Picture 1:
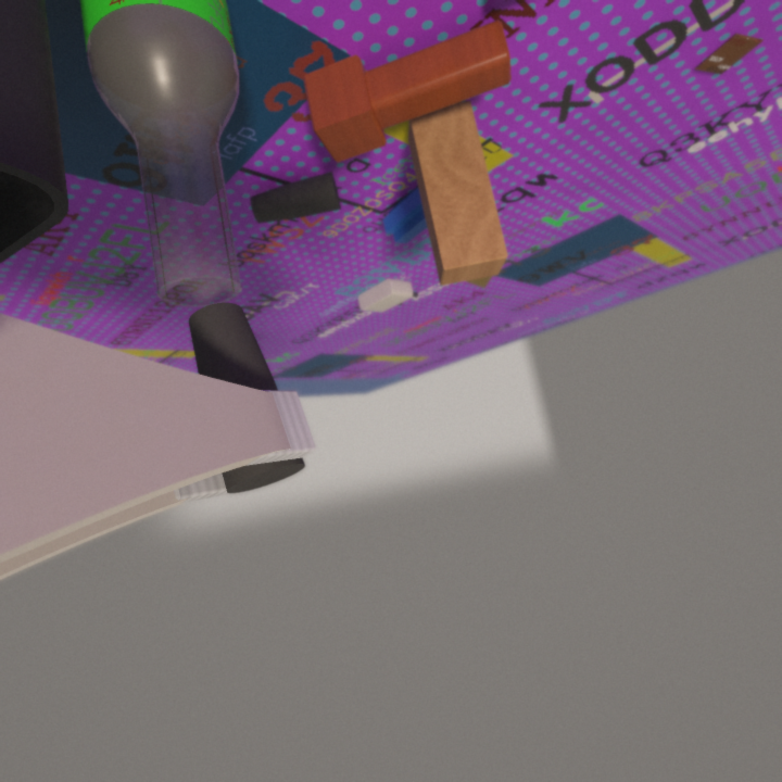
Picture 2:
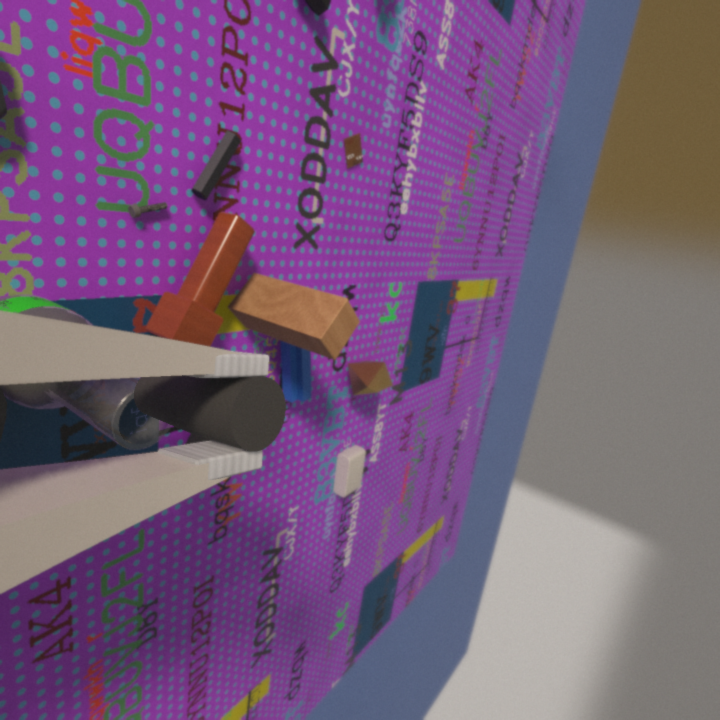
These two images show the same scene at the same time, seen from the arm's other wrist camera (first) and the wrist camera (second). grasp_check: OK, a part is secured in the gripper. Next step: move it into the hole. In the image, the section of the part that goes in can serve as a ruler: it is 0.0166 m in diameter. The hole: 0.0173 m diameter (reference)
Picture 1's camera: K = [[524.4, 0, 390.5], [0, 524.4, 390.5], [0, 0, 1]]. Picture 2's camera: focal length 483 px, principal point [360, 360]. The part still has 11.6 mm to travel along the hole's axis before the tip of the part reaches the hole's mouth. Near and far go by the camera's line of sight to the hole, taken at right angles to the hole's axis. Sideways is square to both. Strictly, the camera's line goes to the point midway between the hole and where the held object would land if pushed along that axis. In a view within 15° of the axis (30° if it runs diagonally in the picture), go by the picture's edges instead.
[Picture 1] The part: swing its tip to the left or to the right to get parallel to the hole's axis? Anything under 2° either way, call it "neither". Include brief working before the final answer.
Tip at [216, 316]
30 mm back along its center line: [252, 432]
If it were straight, that would be at [235, 440]
The difference has a component of 17.6 px to the right
At about 4.56 px/mm, that's 17.6 / 4.56 = 3.9 mm
Its rear end leans asin(3.9 / 30) = 7° that way, so its tip points to the left
Final answer: Right

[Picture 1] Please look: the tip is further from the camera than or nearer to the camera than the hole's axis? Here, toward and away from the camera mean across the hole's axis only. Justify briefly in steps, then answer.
Picture 1: tip at [216, 316], hole at [200, 293]
Picture 2: tip at [155, 392], hole at [146, 418]
Let g be the gap along the axis, d the offset away from picture 1's camera, and s the offset to the right in picture 1
s ≈ 2.8 mm
In picture 1 it looks 5.8 mm out along the axis: 0.93 g + 0.36 d = 5.8
In picture 2 it looks -2.1 mm out along the axis: 0.63 g + 0.74 d + 0.24 s = -2.1
Solving: g = 11.5 mm, d = -13.5 mm
Final answer: Nearer

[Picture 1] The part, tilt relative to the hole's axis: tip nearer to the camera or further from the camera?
Further

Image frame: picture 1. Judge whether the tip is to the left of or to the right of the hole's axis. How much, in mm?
Right, 2.8 mm

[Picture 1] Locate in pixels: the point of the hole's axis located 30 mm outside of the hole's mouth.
[217, 403]

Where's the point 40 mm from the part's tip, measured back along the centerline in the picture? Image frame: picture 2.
[256, 413]

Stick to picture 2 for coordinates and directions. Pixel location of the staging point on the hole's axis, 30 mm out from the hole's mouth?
[207, 455]

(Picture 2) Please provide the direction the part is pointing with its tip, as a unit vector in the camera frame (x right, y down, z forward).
[-0.83, -0.08, 0.55]

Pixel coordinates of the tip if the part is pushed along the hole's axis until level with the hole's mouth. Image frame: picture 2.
[132, 380]

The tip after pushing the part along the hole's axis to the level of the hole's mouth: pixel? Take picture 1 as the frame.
[209, 271]
